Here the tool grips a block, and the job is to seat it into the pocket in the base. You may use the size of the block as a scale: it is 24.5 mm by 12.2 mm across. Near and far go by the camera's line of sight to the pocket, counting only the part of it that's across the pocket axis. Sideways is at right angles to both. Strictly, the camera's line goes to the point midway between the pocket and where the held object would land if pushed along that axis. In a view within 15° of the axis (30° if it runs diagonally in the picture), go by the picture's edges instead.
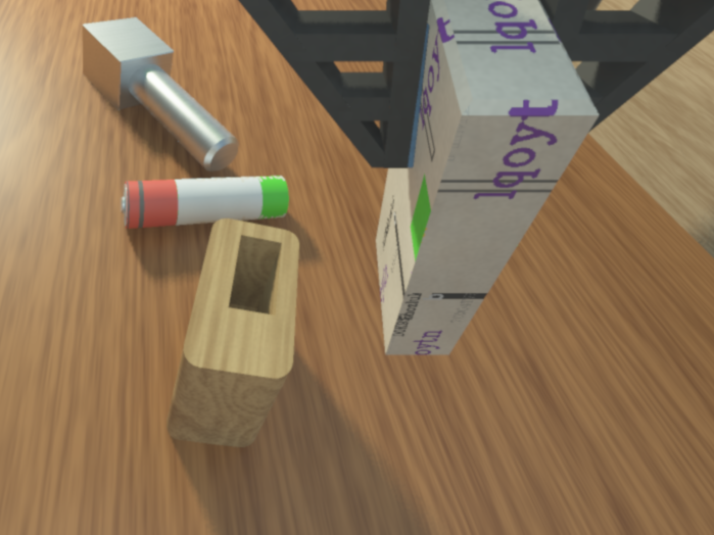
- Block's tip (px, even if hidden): (408, 294)
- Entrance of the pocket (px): (257, 272)
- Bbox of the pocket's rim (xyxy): [228, 234, 281, 315]
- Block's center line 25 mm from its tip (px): (429, 234)
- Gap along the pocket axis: 38.0 mm
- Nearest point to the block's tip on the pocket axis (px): (289, 179)
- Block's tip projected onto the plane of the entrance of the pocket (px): (351, 379)
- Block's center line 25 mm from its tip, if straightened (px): (463, 215)
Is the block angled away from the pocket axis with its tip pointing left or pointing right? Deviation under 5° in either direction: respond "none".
Right
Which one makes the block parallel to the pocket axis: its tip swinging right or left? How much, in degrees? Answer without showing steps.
11° left
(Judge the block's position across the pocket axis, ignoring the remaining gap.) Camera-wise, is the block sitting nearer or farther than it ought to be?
nearer
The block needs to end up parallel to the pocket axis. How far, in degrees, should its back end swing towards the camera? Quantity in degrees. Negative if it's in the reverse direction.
-17
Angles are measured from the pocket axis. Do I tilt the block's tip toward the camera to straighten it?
Yes.
